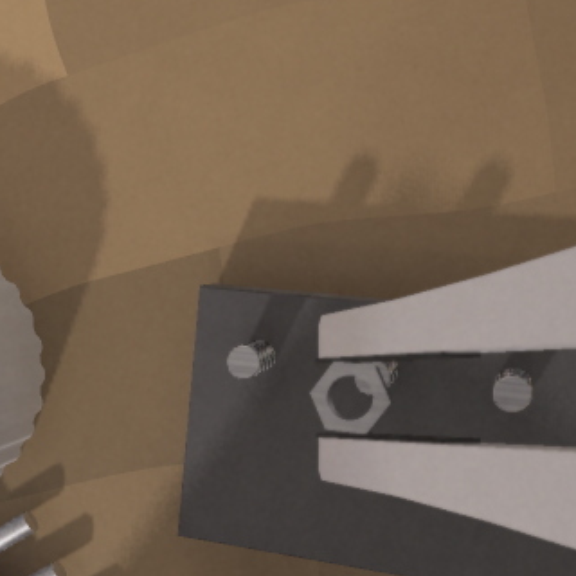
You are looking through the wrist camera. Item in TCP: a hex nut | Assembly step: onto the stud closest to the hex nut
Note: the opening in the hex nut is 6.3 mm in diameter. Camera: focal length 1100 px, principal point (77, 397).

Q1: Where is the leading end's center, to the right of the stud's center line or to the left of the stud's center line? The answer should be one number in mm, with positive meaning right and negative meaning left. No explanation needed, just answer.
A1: +0.8

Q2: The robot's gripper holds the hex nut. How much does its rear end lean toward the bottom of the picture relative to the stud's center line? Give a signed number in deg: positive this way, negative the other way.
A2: -7.3

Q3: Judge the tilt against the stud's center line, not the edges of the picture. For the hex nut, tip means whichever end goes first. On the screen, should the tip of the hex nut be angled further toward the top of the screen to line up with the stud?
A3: Yes
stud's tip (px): (371, 377)
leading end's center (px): (354, 397)
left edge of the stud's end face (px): (353, 376)
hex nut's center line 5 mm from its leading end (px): (349, 397)
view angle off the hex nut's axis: 6.8°
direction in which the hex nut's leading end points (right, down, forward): [0.36, 0.00, 0.93]

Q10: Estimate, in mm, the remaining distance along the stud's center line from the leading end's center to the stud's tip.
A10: Can't tell exactly when looking along the axis: probably 9 to 28 mm. A look from the side would help.
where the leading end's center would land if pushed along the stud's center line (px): (376, 378)
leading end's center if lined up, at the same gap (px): (348, 396)
